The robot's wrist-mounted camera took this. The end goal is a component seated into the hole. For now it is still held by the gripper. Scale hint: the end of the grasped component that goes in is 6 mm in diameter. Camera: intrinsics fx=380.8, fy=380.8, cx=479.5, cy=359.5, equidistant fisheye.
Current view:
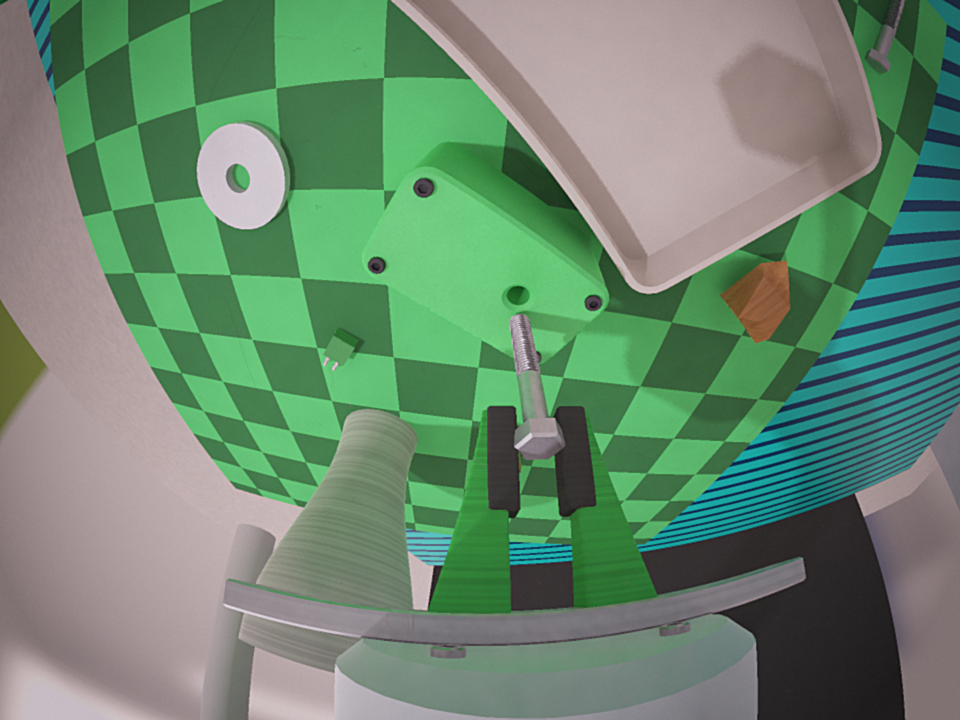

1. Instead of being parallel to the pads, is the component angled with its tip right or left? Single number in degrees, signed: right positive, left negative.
-1
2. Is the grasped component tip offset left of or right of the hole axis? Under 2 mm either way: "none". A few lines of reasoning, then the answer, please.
Tip at x=519, y=321, hole at x=518, y=298
Gap along the axis ≈ 1.9 mm
Pushed straight in, it lands at x=519, y=317
Its miss has a component of 1.0 px right
Scale that way ≈ 3.53 px/mm
Offset = 1.0 / 3.53 = 0.3 mm
So: none
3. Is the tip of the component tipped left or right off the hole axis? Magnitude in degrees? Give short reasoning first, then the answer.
Tip at x=519, y=321
30 mm back along its center line: x=533, y=400
If it were straight, that would be at x=518, y=401
The difference has a component of 14.3 px right
At about 4.41 px/mm, that's 14.3 / 4.41 = 3.2 mm
Its tail end leans asin(3.2 / 30) = 6° that way, so its tip points left
So: Left, 6°
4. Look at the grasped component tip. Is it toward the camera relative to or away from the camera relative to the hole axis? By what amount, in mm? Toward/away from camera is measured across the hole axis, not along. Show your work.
Tip at x=519, y=321, hole at x=518, y=298
Gap along the axis ≈ 1.9 mm
Pushed straight in, it lands at x=519, y=317
Its miss has a component of 19.4 px away from the camera
Scale that way ≈ 2.9 px/mm
Offset = 19.4 / 2.9 = 6.7 mm
So: Away, 6.7 mm
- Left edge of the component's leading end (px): x=509, y=322
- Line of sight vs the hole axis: 33°
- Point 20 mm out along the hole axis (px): x=518, y=344
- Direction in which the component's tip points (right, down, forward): [-0.03, -0.67, 0.74]
